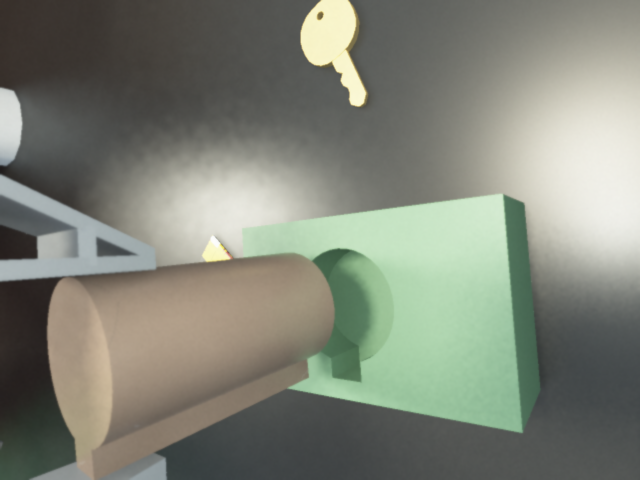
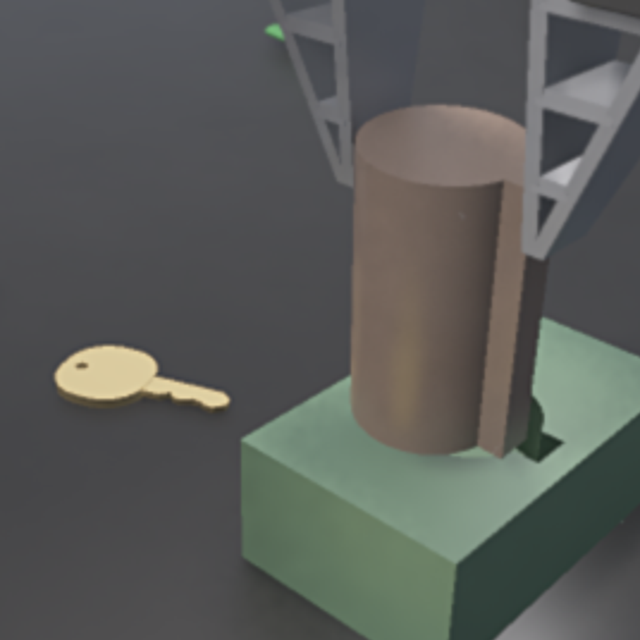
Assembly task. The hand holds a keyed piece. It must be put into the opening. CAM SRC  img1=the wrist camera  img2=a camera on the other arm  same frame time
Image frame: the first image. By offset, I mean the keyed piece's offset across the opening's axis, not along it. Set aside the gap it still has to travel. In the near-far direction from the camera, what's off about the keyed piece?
It's too far from the camera.
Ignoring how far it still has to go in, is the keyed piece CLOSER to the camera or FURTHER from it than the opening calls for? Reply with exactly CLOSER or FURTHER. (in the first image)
FURTHER
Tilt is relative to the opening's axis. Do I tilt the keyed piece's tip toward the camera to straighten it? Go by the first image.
No.
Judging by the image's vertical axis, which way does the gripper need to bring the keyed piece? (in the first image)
Down
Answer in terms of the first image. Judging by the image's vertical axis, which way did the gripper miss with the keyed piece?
Up
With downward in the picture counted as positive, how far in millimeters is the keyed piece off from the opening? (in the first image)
-3.7 mm
